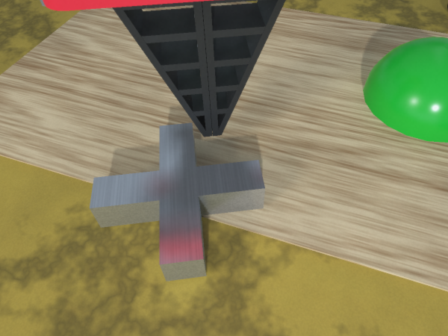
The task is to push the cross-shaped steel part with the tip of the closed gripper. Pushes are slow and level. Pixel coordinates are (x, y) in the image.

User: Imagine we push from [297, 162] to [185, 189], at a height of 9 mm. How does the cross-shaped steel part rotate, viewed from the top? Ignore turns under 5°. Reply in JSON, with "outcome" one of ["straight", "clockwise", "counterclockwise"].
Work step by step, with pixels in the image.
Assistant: In the image, it goes mostly left.
The center of mass is at [180, 193].
The push's line passes through the center of mass.
Pushing left, through the center of mass, slides it with almost no turn.
Answer: {"outcome": "straight"}
